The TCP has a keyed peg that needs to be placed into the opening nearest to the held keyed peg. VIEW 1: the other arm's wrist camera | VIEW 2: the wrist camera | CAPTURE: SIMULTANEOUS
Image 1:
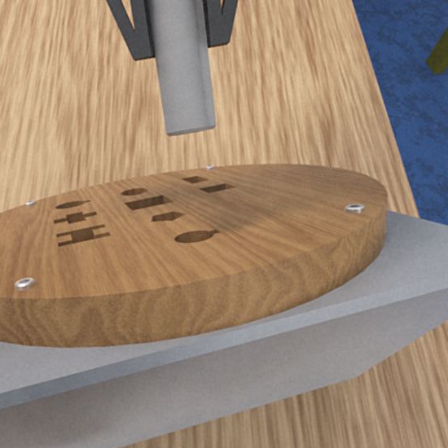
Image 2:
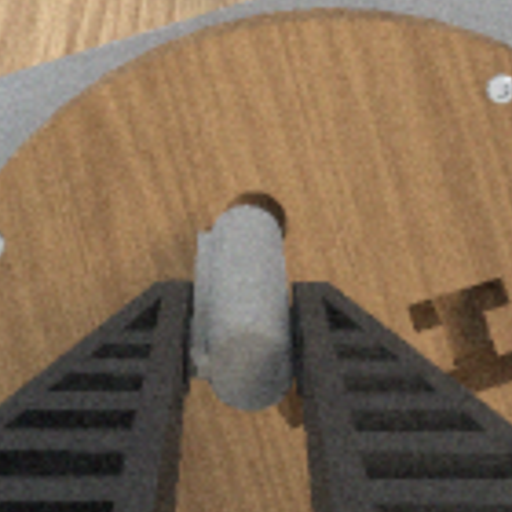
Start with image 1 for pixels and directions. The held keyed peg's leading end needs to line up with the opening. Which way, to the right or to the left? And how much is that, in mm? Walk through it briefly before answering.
Leading end at (187, 133), opening at (194, 236)
Gap along the axis ≈ 33.4 mm
Pushed straight in, it lands at (201, 244)
Its miss has a component of 6.0 px to the right
Scale that way ≈ 3.11 px/mm
Offset = 6.0 / 3.11 = 1.9 mm
Answer: 1.9 mm left

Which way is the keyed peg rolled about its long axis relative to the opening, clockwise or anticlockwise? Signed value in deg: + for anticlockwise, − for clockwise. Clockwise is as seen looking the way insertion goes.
-17

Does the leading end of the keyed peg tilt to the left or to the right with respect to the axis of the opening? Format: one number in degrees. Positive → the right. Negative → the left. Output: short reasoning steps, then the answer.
Leading end at (187, 133)
30 mm back along its center line: (172, 14)
If it were straight, that would be at (173, 11)
The difference has a component of 1.4 px to the left
At about 3.87 px/mm, that's 1.4 / 3.87 = 0.4 mm
Its rear end leans asin(0.4 / 30) = 1° that way, so its leading end points to the right
Answer: +1

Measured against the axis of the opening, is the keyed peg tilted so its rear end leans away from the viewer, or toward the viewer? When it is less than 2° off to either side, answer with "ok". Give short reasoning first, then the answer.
Leading end at (187, 133)
30 mm back along its center line: (172, 14)
If it were straight, that would be at (173, 11)
The difference has a component of 2.0 px away from the viewer
At about 0.64 px/mm, that's 2.0 / 0.64 = 3.1 mm
Its rear end leans asin(3.1 / 30) = 6° that way, so its leading end points toward the viewer
Answer: away

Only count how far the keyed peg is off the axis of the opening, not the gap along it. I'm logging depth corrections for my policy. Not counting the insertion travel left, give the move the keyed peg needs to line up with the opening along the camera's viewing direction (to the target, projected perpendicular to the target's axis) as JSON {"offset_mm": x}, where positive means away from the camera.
{"offset_mm": 10.0}

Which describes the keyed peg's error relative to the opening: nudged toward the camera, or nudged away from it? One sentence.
It's nudged toward the camera.
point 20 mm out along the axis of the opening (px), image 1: (186, 176)
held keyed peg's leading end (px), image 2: (245, 238)
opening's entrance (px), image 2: (254, 224)
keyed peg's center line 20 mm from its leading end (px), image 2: (248, 305)
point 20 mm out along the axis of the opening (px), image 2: (256, 266)
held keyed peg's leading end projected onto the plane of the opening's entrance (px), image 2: (244, 174)
